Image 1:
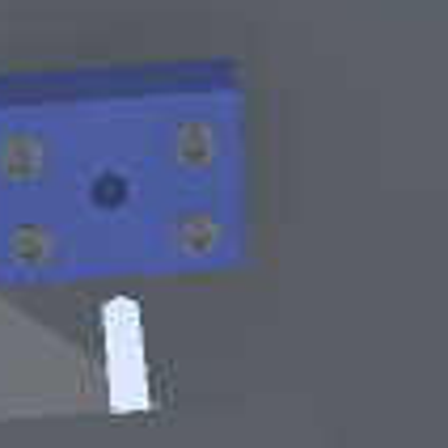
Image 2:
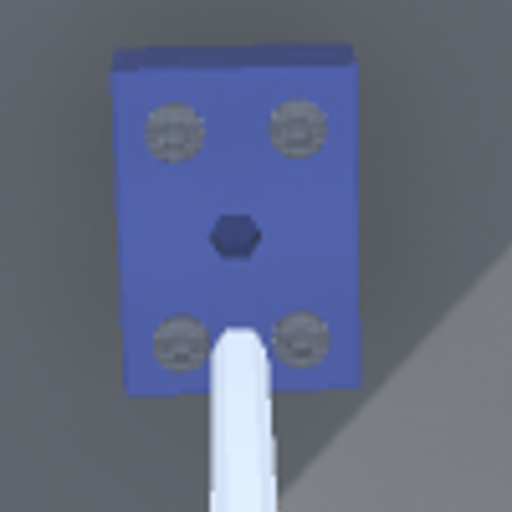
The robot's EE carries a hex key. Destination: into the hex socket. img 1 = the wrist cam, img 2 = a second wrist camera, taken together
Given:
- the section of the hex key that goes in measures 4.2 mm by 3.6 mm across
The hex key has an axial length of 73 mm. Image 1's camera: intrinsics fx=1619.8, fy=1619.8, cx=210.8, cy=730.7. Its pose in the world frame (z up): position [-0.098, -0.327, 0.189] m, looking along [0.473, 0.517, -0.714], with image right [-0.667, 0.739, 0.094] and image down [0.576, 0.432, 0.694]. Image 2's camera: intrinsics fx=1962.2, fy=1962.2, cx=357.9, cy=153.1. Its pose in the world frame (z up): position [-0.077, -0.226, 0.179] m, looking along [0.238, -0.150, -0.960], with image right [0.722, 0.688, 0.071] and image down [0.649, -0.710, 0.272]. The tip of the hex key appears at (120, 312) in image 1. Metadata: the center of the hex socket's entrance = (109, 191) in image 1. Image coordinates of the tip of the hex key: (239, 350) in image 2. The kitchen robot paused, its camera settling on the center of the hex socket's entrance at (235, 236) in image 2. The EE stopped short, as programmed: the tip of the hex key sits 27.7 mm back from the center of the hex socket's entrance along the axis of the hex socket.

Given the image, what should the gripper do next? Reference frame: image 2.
It's lined up and straight, so guide it straight in.
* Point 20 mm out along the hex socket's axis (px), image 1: (118, 276)
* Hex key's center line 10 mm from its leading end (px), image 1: (125, 363)
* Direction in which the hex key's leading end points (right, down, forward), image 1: [-0.09, -0.69, 0.72]
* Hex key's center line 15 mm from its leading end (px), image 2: (241, 431)
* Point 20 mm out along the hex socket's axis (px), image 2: (238, 314)
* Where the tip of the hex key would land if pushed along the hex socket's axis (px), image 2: (235, 238)
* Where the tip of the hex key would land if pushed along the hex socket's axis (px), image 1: (108, 191)
